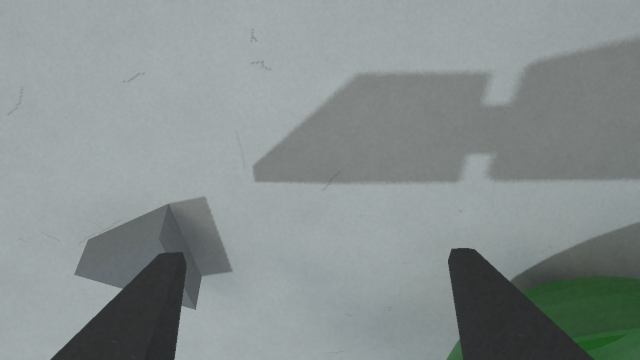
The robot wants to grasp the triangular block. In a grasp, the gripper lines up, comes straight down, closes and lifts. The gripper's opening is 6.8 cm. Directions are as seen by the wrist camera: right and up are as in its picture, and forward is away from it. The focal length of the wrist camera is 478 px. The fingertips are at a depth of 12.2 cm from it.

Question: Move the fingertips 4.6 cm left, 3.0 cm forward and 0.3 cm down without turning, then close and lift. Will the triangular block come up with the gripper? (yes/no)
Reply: yes

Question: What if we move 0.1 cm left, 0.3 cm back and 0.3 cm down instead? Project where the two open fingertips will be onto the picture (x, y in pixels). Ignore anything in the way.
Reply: [177, 271] and [449, 267]
